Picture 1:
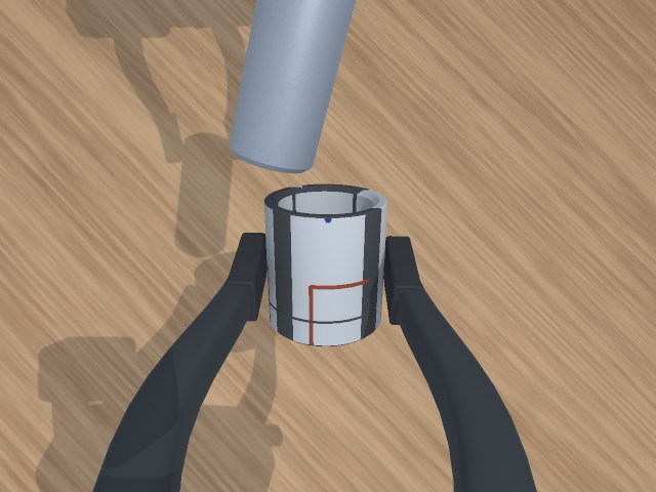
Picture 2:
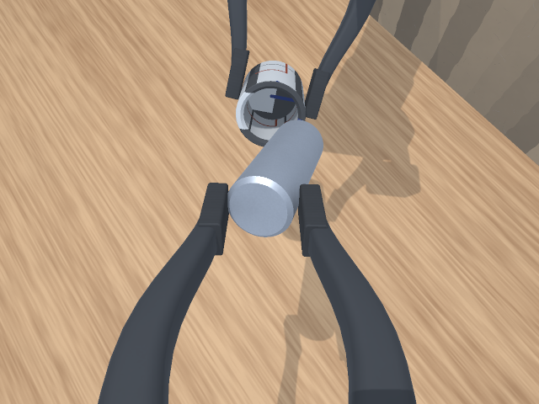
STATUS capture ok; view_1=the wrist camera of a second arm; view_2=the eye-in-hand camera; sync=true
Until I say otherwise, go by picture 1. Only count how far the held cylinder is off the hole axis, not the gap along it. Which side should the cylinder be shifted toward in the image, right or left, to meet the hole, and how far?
Right, 18.1 mm
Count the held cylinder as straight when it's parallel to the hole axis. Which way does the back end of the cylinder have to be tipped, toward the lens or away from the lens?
Away from the lens
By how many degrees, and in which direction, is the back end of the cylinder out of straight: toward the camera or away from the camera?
2°, toward the camera
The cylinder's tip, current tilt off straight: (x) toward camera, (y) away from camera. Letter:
y
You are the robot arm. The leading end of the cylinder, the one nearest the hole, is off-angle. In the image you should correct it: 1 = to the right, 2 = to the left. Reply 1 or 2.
1
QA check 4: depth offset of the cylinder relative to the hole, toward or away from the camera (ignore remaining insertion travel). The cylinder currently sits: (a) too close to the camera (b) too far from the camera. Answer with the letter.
b
